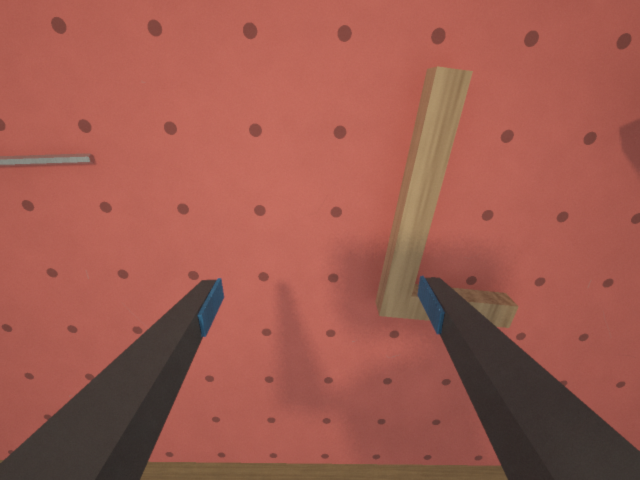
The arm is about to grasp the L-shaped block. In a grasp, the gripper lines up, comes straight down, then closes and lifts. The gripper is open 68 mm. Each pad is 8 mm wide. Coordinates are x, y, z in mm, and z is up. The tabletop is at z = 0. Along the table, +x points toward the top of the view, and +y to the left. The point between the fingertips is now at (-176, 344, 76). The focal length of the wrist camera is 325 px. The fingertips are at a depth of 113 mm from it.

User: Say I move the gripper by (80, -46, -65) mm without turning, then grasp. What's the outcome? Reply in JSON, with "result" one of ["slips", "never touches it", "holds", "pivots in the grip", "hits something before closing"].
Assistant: {"result": "never touches it"}

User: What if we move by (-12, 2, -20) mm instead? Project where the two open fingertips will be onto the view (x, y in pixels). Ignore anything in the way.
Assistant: (234, 285) and (396, 283)
